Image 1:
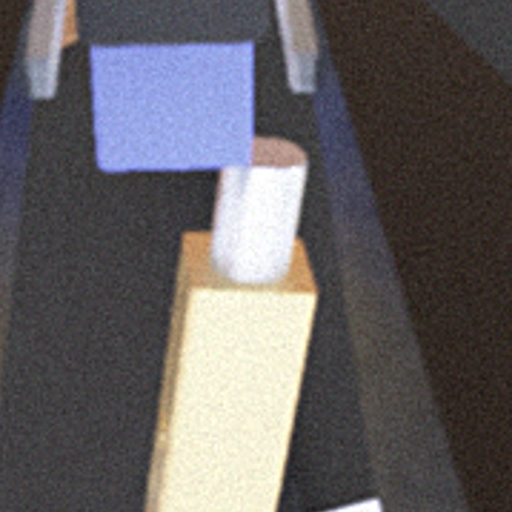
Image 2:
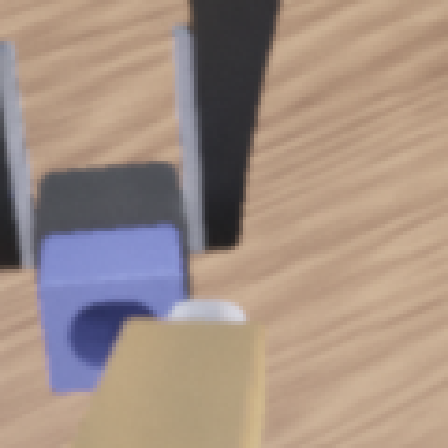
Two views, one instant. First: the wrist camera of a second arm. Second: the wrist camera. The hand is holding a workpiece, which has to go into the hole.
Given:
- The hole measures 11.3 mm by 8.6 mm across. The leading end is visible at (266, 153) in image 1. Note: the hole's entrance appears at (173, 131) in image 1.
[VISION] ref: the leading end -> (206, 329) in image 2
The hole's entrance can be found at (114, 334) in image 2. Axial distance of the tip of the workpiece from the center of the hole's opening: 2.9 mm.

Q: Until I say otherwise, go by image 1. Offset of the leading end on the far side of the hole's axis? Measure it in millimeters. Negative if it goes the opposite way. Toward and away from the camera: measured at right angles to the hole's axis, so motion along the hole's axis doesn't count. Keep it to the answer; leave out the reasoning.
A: -0.3
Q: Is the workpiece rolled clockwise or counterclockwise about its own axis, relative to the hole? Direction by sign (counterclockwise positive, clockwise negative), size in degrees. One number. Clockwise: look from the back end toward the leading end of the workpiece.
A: -3.6
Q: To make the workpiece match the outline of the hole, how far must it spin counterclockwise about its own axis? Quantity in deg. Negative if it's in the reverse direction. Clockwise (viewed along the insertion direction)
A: +3.6
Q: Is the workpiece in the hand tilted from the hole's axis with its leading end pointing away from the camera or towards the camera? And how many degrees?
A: Away, 6.8°
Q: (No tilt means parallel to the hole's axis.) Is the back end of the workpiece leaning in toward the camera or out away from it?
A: toward
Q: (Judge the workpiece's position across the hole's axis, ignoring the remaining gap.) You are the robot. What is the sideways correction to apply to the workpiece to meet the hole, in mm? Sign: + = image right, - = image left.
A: -10.8 mm
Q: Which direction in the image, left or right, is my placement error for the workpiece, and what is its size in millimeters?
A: Right, 10.8 mm
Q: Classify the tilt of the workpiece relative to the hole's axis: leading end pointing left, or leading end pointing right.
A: Right
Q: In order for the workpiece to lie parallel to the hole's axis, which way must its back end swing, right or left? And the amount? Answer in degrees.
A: Right, 7.3°
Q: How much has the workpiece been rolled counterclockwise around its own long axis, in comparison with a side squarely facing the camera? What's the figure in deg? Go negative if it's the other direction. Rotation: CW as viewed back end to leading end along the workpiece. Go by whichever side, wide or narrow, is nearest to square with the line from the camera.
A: -13.9
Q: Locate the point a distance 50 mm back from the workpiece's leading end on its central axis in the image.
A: (212, 478)
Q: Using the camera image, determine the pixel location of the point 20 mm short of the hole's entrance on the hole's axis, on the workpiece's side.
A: (176, 261)
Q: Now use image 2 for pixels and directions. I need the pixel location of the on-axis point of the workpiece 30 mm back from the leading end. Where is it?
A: (181, 416)
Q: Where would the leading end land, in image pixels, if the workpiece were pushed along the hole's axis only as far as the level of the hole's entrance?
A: (204, 320)
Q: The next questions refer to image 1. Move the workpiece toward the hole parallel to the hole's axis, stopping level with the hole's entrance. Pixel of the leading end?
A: (266, 133)
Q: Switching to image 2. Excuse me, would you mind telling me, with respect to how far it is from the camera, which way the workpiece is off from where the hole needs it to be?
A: Too near the camera
